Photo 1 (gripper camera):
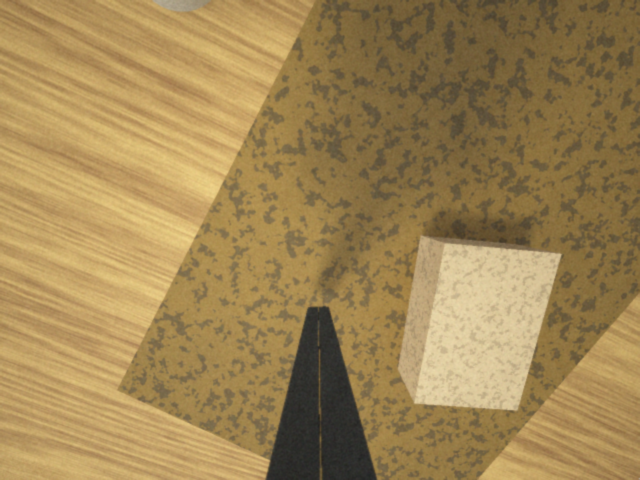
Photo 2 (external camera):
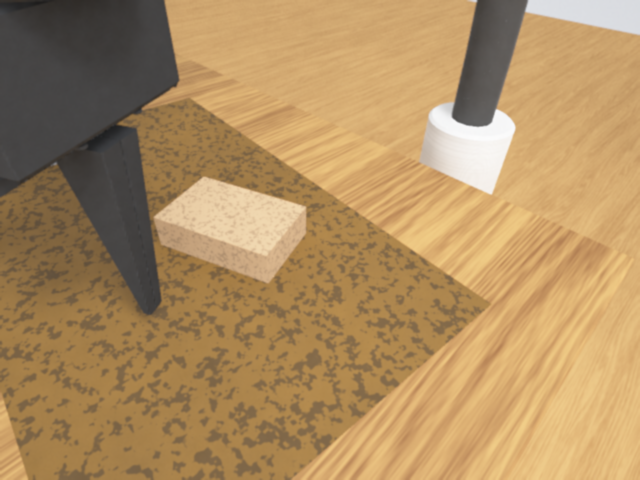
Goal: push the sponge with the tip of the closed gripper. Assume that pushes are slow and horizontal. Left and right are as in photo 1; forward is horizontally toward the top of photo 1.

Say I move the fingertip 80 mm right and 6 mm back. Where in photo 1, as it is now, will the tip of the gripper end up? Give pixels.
(454, 318)

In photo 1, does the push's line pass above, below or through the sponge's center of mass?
Through it

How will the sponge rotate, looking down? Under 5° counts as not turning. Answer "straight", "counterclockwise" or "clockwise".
straight

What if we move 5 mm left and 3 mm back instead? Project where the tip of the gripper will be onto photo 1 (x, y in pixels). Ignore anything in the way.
(309, 314)
